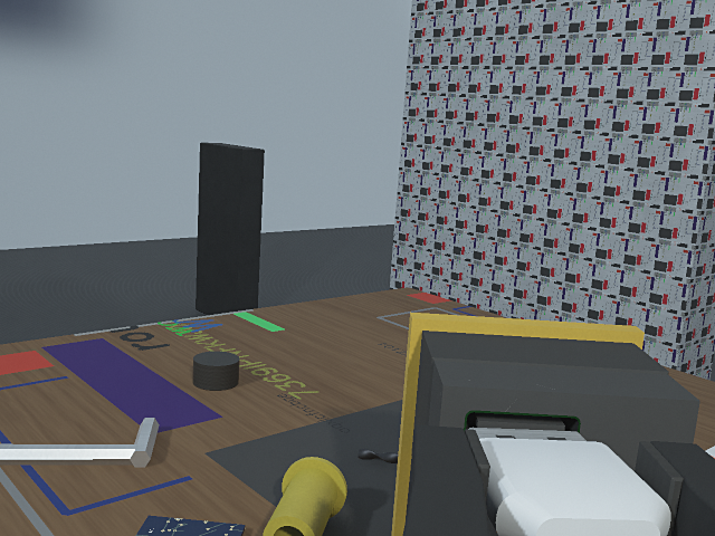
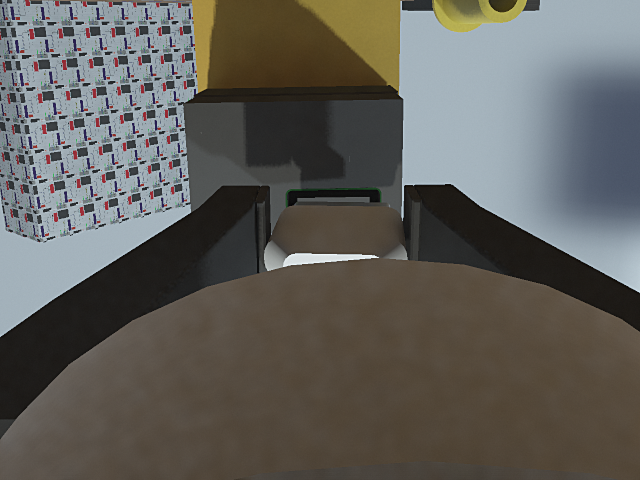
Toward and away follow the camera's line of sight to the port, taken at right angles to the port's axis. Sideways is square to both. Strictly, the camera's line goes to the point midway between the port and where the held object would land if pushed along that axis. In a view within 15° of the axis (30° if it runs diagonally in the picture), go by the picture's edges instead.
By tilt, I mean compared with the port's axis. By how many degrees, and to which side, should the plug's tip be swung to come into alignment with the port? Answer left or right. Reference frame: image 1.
5 degrees, right
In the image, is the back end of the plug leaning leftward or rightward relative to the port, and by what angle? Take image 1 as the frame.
Rightward, 5°
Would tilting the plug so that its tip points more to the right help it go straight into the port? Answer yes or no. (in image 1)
yes
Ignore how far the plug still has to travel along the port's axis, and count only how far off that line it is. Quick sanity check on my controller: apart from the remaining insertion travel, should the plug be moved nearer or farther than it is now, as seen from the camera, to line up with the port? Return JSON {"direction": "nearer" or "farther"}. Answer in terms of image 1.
{"direction": "farther"}
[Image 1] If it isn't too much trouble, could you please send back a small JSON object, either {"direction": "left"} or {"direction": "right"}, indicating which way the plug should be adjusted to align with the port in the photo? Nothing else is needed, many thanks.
{"direction": "right"}
